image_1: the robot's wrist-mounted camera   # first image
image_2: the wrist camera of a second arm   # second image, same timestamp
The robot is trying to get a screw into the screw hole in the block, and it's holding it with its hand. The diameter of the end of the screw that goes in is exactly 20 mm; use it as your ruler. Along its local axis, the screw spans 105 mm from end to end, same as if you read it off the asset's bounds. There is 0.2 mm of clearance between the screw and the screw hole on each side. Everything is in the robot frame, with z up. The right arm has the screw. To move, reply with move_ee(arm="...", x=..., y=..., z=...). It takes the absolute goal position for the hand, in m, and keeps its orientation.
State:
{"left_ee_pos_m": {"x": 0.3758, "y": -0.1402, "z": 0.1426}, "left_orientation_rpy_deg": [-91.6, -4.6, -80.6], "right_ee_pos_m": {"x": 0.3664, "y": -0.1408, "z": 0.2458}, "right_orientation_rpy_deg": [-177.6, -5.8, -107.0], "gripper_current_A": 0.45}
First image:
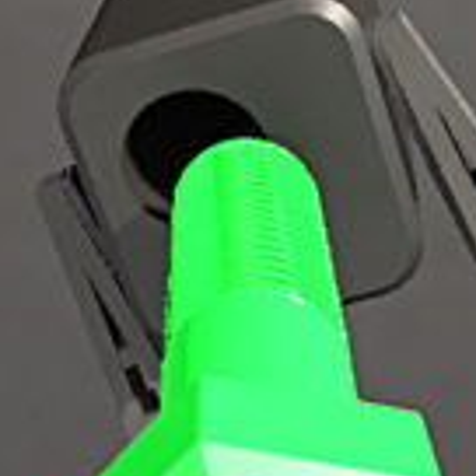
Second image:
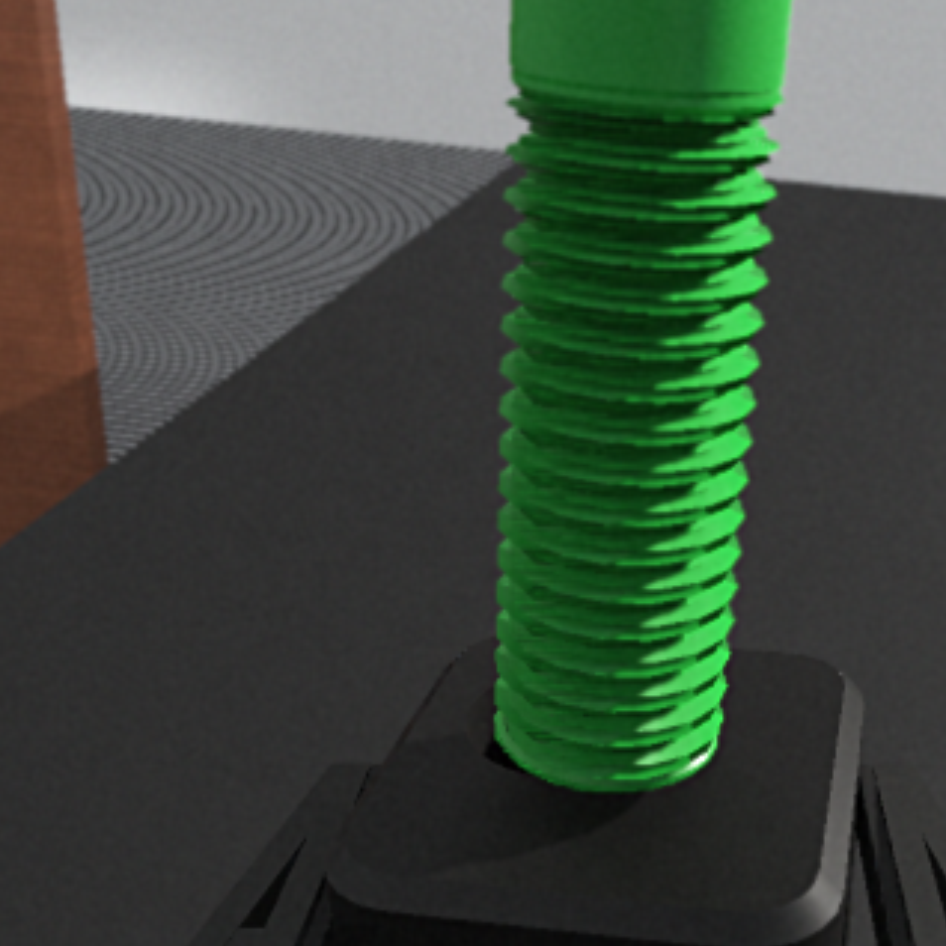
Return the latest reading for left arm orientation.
[-91.6, -4.6, -80.6]
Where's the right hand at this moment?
{"x": 0.3664, "y": -0.1408, "z": 0.2458}
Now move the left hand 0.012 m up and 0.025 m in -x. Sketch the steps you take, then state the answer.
Now at {"x": 0.3758, "y": -0.1402, "z": 0.1426}
Move by {"x": -0.0250, "y": 0.0000, "z": 0.0120}
x: 0.3758 - 0.0250 = 0.3508
y: -0.1402 + 0.0000 = -0.1402
z: 0.1426 + 0.0120 = 0.1546
Final answer: move_ee(arm="left", x=0.3508, y=-0.1402, z=0.1546)
